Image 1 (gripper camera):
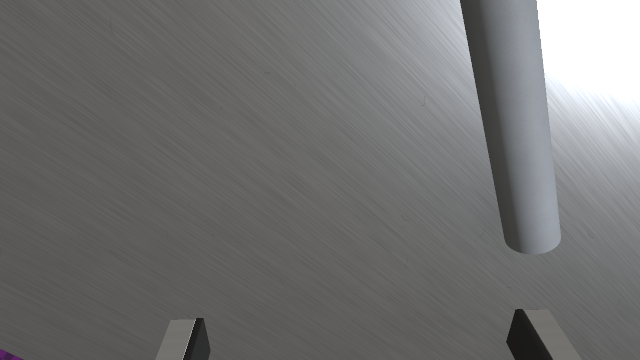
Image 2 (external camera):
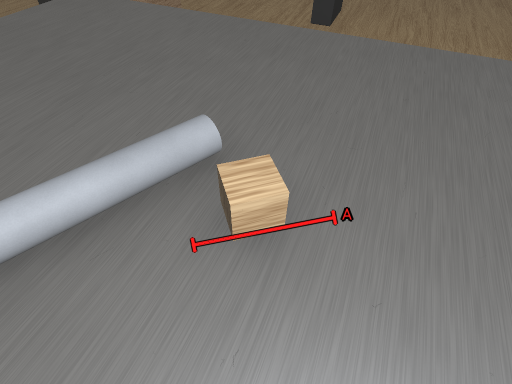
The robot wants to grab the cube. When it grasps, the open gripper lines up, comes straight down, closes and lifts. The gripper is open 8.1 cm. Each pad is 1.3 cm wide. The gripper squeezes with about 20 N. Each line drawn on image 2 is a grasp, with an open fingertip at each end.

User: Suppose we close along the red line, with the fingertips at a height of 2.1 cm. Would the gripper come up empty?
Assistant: Yes

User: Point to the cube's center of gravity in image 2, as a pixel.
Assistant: [251, 197]
